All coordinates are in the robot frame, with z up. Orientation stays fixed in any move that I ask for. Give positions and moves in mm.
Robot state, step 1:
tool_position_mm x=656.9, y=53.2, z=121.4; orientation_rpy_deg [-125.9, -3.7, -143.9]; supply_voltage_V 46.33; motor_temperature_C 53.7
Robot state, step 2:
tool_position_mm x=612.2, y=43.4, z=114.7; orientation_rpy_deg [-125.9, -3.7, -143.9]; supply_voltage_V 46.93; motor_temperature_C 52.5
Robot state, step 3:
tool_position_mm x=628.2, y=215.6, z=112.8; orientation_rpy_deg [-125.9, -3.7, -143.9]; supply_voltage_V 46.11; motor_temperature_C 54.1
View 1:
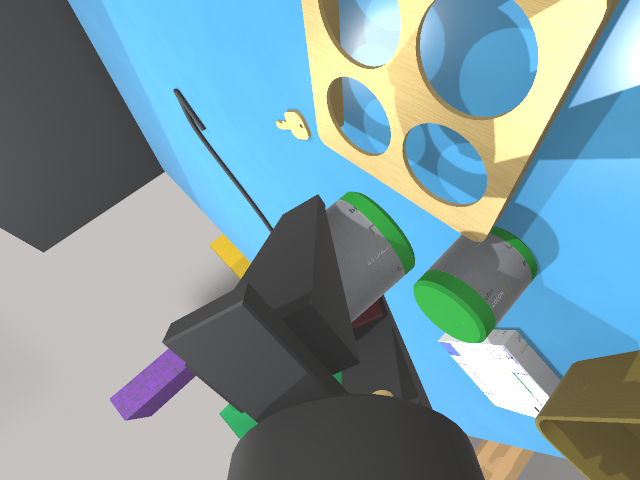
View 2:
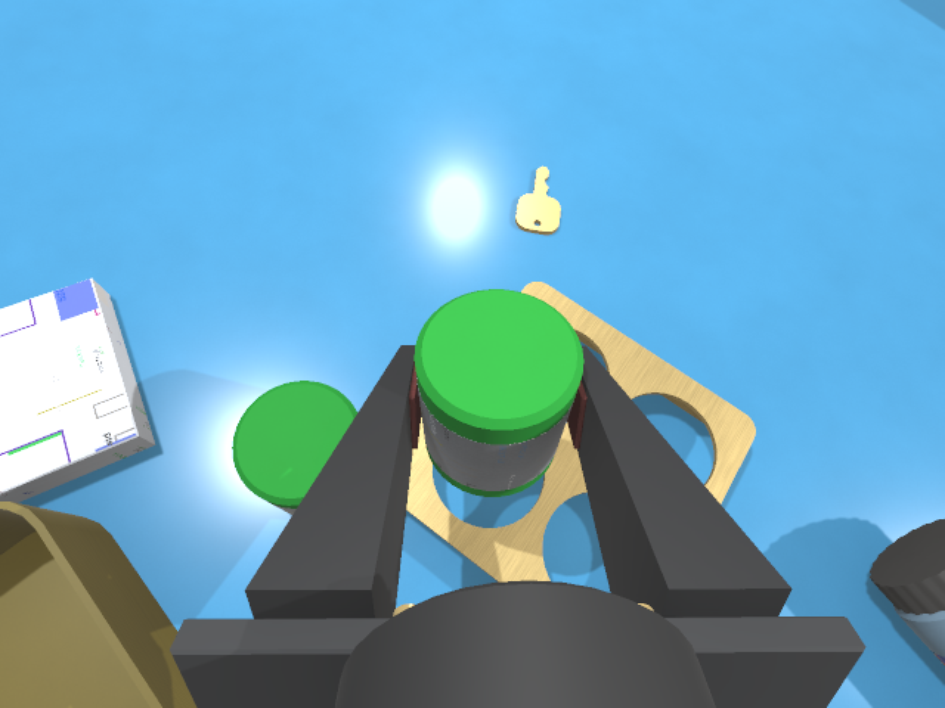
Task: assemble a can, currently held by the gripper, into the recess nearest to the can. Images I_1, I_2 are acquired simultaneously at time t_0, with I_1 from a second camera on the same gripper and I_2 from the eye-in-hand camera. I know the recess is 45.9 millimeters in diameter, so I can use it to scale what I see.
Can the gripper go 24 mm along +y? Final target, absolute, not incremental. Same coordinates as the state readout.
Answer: x=628.2, y=239.6, z=112.8
